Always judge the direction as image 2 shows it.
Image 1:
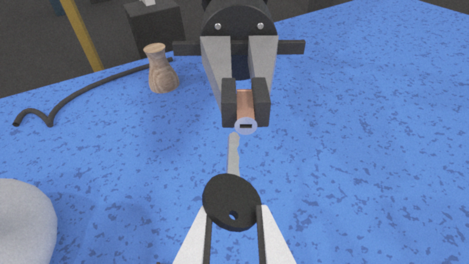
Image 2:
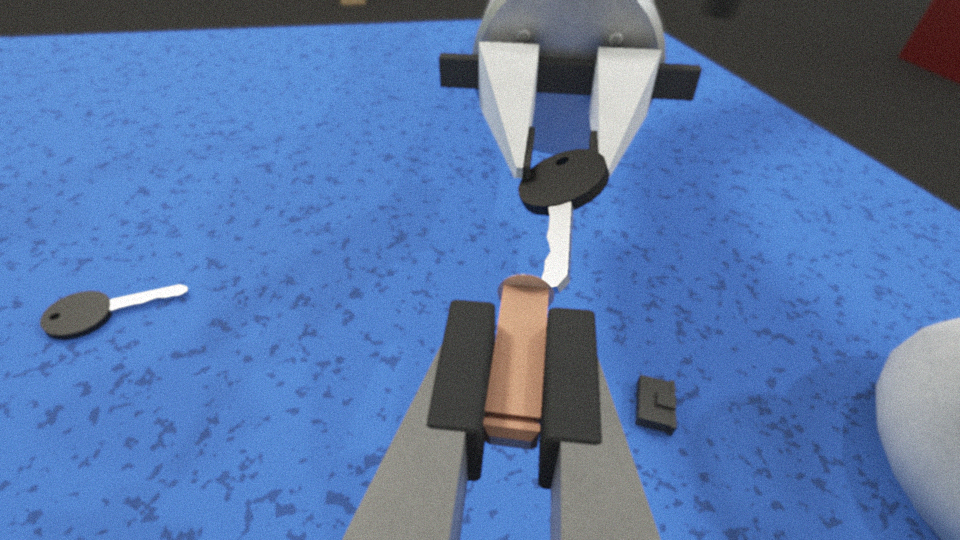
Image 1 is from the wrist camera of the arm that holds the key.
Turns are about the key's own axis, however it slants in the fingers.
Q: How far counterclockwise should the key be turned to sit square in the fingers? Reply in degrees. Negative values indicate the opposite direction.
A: -22.9
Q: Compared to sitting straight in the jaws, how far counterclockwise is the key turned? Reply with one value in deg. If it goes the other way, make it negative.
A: 22.9
